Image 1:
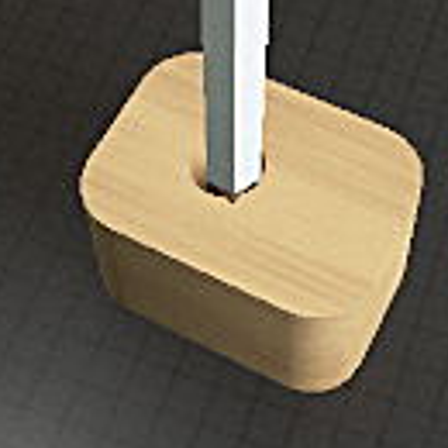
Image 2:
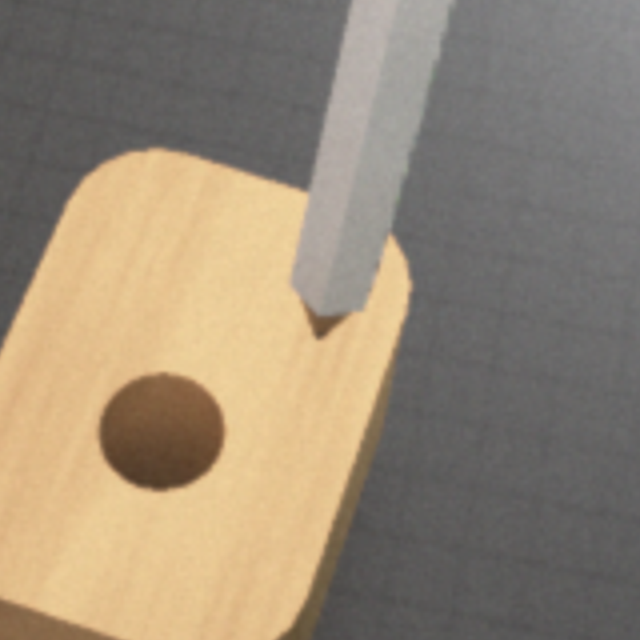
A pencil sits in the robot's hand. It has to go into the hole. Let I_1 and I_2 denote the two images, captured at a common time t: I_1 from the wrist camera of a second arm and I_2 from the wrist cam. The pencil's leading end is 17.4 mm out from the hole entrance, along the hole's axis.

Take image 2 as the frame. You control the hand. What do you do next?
Tilt the pencil's rear end 3° left and 2° to the near side, pivoting on its lower end. Shift the pencil 17.3 mm left and 5.2 mm to the near side. Then slide it straight in.
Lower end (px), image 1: [232, 201]
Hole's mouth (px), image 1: [227, 163]
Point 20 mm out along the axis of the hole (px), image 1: [224, 108]
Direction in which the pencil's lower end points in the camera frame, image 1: [-0.02, 0.50, 0.87]
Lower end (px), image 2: [318, 336]
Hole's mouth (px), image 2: [162, 431]
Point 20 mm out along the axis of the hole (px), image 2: [162, 358]
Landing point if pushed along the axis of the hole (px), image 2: [310, 399]
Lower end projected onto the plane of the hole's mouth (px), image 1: [234, 246]
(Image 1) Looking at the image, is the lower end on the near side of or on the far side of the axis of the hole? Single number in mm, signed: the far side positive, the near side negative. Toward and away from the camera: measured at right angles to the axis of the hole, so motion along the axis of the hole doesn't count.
-18.1
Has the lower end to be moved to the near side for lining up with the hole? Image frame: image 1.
No
